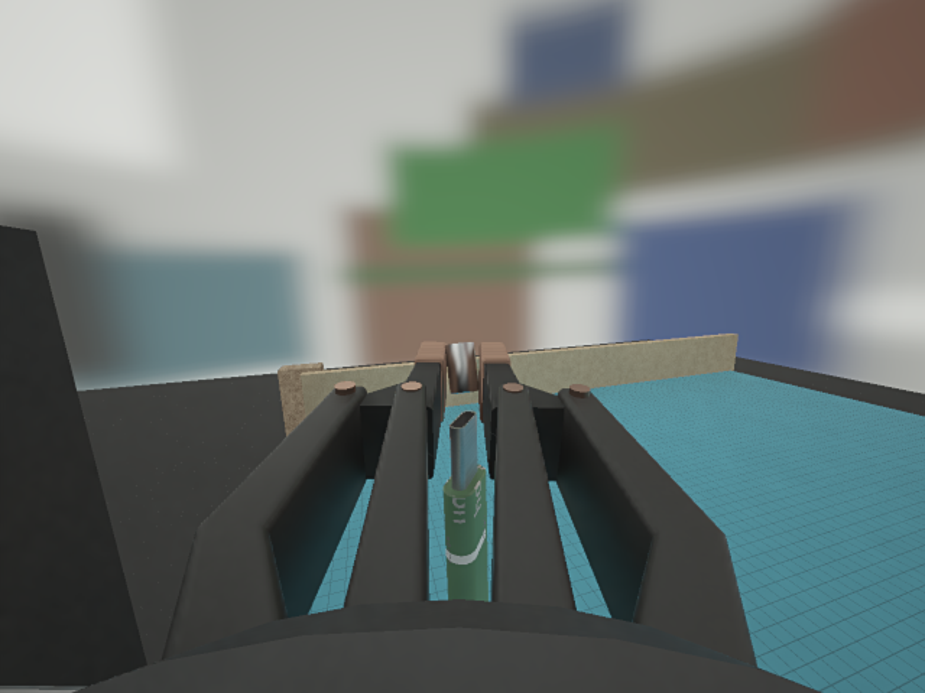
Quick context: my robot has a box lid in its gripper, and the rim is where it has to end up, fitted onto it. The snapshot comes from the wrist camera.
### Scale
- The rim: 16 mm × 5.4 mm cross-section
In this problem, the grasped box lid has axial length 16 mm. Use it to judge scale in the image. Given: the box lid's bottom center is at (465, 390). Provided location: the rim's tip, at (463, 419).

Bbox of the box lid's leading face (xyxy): [450, 387, 479, 394]
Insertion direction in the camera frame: [0.03, 0.98, 0.19]
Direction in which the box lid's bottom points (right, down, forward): [0.12, 0.99, -0.06]
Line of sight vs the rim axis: 67°
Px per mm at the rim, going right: 2.9
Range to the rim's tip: 12.1 cm
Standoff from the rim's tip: 9.3 mm
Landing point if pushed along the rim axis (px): (466, 415)
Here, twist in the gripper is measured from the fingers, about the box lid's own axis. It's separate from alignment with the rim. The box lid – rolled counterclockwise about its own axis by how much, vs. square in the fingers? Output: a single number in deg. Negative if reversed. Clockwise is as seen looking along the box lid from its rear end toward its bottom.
-4
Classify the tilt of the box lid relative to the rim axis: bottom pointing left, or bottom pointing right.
Right
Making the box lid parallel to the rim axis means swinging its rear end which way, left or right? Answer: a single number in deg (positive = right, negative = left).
+5
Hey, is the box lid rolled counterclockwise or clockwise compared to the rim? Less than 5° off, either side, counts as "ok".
Counterclockwise
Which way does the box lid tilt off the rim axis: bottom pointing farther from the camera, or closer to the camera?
Closer
